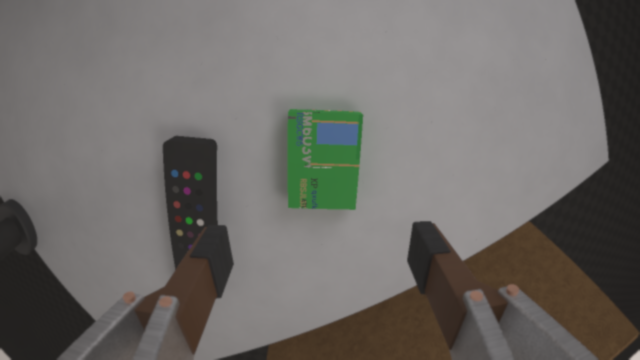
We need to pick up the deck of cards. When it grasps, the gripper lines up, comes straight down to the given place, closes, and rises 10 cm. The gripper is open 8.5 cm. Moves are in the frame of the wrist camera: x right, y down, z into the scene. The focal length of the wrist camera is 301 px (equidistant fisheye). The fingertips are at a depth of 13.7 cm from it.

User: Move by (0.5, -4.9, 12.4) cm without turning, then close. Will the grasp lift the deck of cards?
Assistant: Yes.

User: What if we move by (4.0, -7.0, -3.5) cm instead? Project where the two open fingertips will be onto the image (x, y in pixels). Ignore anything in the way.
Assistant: (312, 71) and (518, 84)

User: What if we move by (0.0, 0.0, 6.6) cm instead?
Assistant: (258, 225) and (381, 223)

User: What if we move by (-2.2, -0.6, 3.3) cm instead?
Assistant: (211, 221) and (356, 220)

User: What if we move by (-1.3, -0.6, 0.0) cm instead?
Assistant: (205, 232) and (384, 230)

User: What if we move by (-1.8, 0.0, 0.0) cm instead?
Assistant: (195, 243) and (371, 243)

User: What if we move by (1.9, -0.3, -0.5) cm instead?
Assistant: (268, 241) and (450, 235)

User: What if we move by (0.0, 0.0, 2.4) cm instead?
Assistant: (243, 236) and (396, 233)

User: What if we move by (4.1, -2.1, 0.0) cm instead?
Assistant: (317, 203) and (485, 197)
